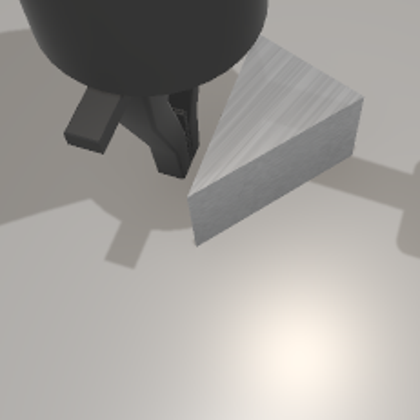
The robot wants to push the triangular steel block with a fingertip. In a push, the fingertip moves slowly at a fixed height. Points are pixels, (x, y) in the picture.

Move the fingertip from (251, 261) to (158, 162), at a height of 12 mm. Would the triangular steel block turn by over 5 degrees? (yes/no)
yes
